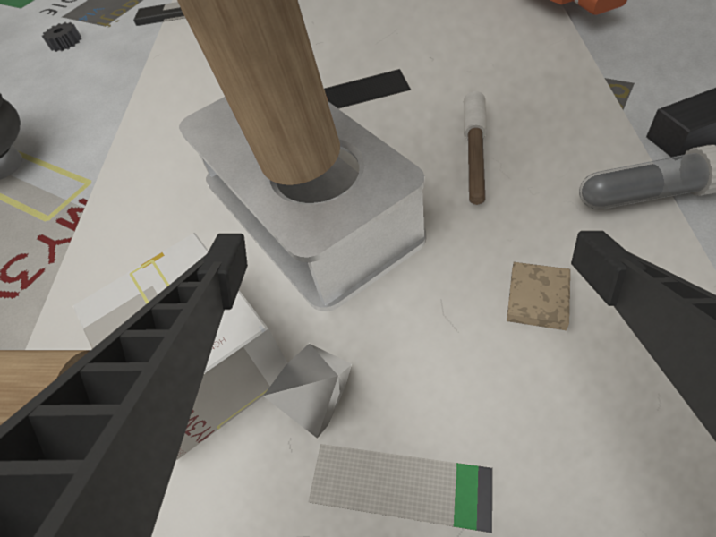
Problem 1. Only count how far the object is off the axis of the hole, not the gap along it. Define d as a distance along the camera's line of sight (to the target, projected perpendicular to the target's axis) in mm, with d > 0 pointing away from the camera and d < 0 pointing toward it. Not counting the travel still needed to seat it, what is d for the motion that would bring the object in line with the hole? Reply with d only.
-6
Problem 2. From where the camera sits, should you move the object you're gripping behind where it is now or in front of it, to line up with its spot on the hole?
In front
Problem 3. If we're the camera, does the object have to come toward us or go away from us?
toward us
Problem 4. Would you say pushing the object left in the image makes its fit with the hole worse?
Yes
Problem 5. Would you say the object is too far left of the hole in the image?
Yes
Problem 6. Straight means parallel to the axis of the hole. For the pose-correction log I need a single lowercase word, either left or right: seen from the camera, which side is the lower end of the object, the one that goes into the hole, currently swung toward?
right
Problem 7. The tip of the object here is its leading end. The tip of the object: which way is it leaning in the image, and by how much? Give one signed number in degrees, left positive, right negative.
-4°
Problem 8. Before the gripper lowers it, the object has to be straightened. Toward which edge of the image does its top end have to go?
Right
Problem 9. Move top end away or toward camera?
away
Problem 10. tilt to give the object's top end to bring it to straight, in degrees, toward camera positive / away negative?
-2°
